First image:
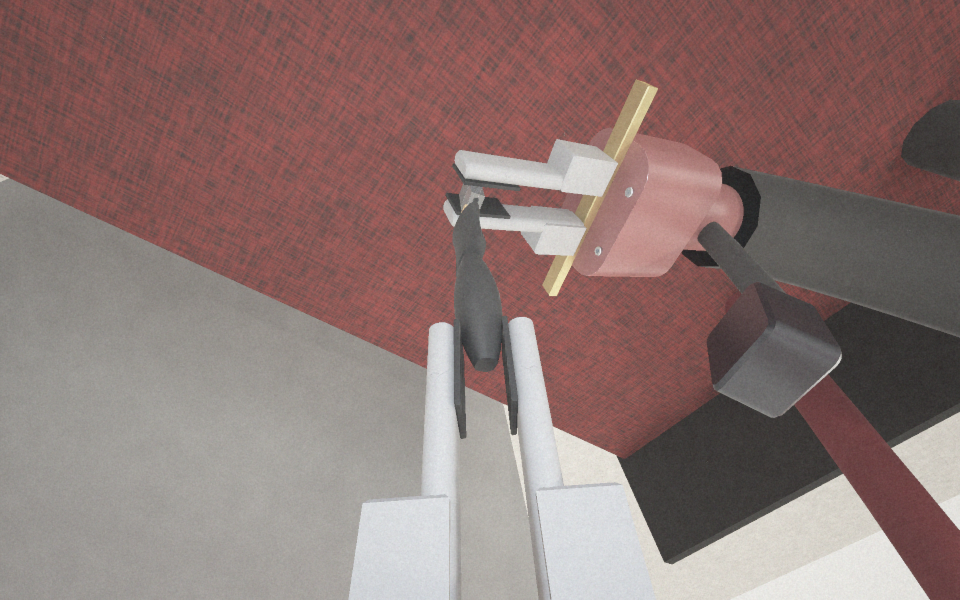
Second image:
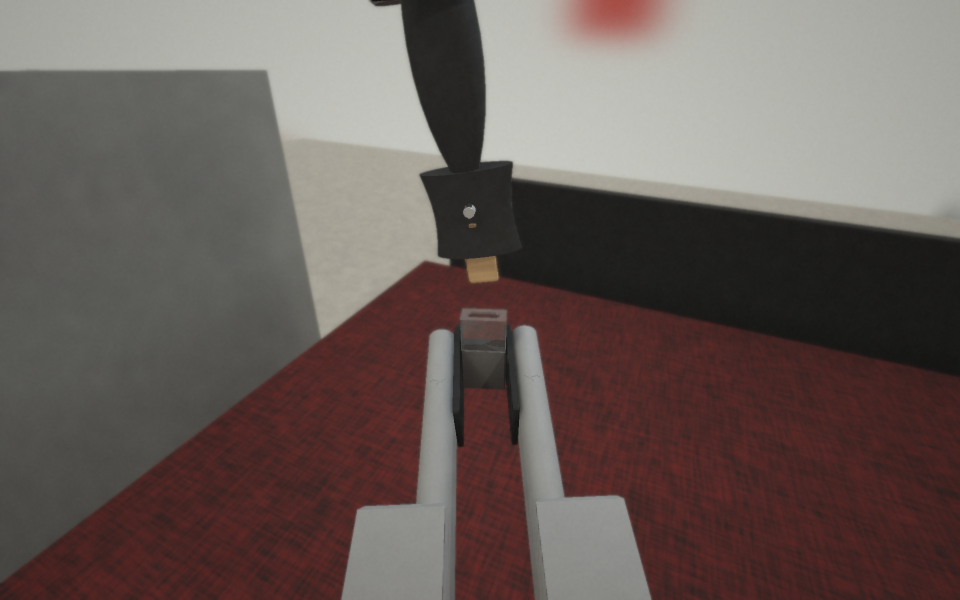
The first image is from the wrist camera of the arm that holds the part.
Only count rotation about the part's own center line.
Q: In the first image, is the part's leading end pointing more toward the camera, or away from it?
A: away
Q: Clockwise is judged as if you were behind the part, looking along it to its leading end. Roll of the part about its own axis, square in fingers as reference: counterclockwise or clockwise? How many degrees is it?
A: clockwise, 24.9 degrees
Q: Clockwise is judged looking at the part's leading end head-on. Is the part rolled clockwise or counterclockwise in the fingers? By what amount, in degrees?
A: counterclockwise, 24.9 degrees
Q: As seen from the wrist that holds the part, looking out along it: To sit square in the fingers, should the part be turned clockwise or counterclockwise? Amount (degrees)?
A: counterclockwise, 24.9 degrees
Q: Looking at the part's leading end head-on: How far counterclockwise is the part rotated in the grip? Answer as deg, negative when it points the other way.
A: 24.9
